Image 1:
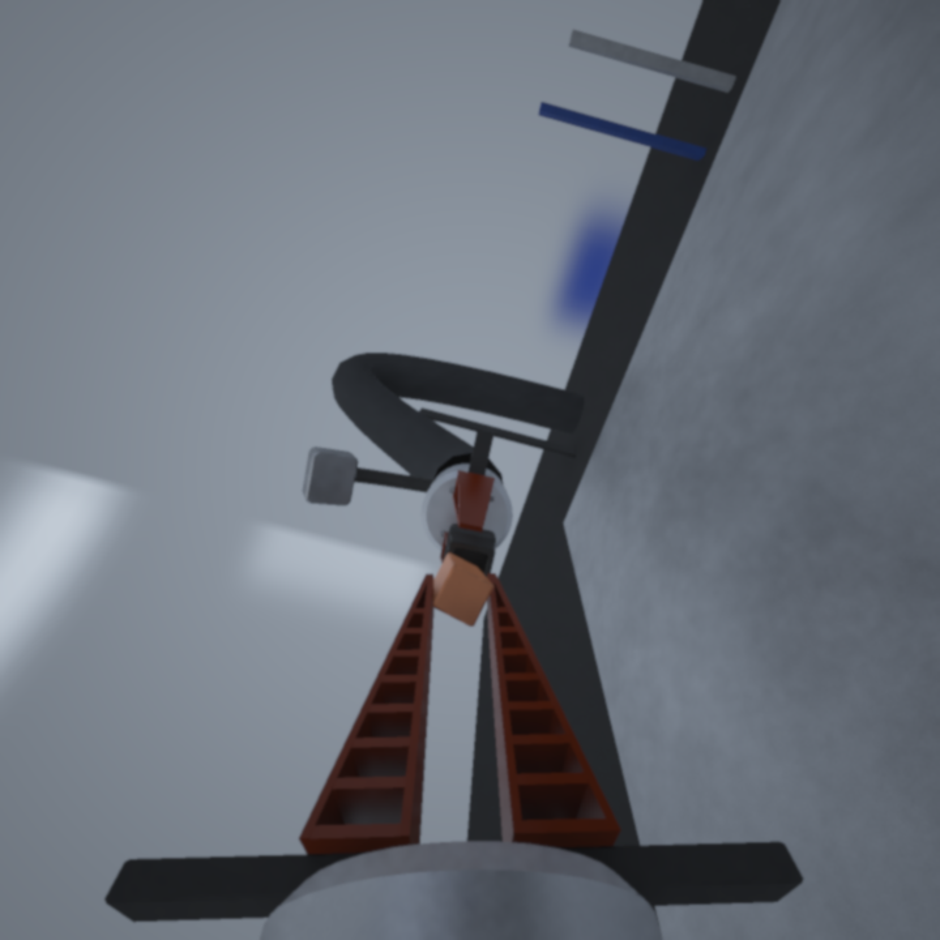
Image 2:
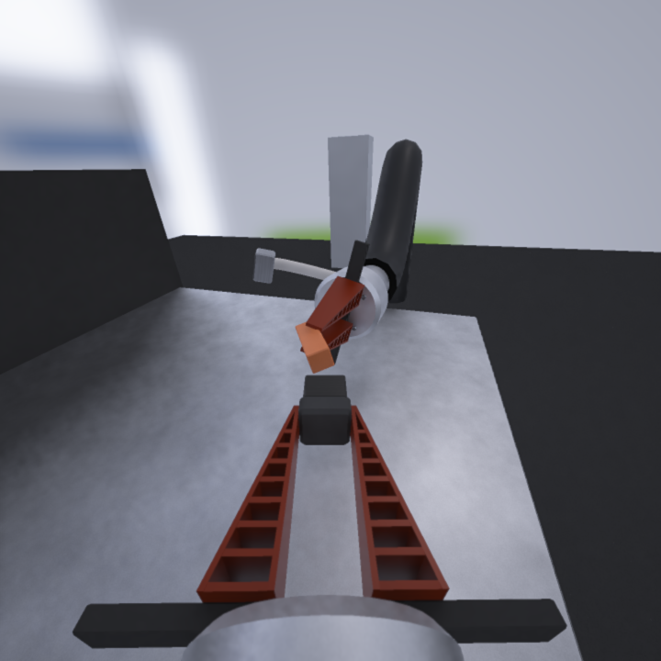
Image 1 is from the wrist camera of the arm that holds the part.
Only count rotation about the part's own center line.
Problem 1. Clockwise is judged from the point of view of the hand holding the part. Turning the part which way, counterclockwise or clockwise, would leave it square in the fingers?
Counterclockwise
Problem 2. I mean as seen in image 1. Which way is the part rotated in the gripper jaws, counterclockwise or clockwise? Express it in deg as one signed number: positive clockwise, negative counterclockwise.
28
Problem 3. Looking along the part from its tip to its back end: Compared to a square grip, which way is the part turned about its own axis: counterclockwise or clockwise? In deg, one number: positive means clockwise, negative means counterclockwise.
-28
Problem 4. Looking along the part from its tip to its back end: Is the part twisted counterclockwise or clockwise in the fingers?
Counterclockwise
